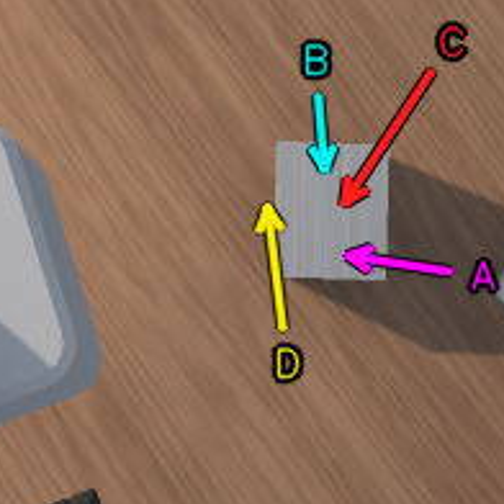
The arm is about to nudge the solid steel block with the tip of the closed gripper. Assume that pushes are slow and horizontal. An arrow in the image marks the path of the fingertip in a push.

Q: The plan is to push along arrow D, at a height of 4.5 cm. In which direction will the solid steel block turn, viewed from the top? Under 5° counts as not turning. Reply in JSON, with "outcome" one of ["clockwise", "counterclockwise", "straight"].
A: {"outcome": "clockwise"}
